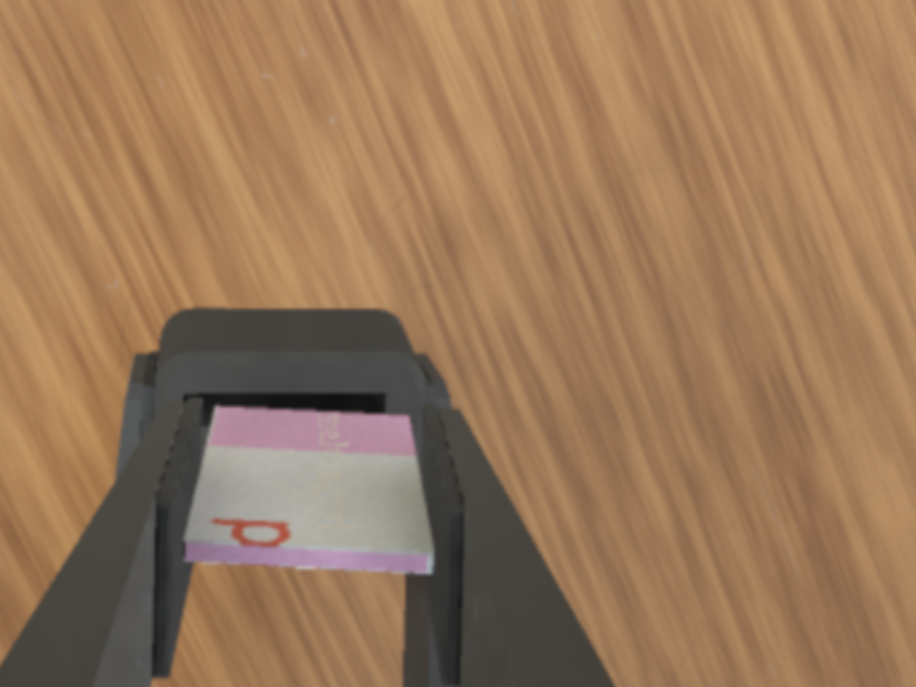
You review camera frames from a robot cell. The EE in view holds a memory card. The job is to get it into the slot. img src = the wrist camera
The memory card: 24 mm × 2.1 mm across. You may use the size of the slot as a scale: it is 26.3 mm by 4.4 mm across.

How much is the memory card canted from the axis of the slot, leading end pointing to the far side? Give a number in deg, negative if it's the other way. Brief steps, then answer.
Leading end at [311, 419]
30 mm back along its center line: [308, 546]
If it were straight, that would be at [341, 567]
The difference has a component of 25.9 px to the near side
At about 9.68 px/mm, that's 25.9 / 9.68 = 2.7 mm
Its rear end leans asin(2.7 / 30) = 5° that way, so its leading end points to the far side
Answer: 5
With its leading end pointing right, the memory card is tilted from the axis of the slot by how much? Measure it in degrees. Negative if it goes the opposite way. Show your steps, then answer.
Leading end at [311, 419]
30 mm back along its center line: [308, 546]
If it were straight, that would be at [341, 567]
The difference has a component of 28.3 px left
At about 10.31 px/mm, that's 28.3 / 10.31 = 2.7 mm
Its rear end leans asin(2.7 / 30) = 5° that way, so its leading end points right
Answer: 5
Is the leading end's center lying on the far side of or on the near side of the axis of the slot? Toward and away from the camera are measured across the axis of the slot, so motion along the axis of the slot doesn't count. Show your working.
Leading end at [311, 419], slot at [284, 409]
Gap along the axis ≈ 5.3 mm
Pushed straight in, it lands at [307, 399]
Its miss has a component of 5.4 px to the near side
Scale that way ≈ 7.41 px/mm
Offset = 5.4 / 7.41 = 0.7 mm
Answer: near side
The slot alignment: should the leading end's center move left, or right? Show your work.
Leading end at [311, 419], slot at [284, 409]
Gap along the axis ≈ 5.3 mm
Pushed straight in, it lands at [307, 399]
Its miss has a component of 24.3 px right
Scale that way ≈ 7.78 px/mm
Offset = 24.3 / 7.78 = 3.1 mm
Answer: left
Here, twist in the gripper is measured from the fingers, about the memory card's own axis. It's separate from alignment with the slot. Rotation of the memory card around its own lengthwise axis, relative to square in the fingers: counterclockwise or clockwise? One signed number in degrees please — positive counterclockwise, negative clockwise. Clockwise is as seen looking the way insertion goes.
-1
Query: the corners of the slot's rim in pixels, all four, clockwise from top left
[182, 393], [386, 392], [384, 424], [181, 426]
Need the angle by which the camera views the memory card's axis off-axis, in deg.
23°
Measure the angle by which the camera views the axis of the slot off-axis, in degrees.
27°
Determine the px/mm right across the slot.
7.8
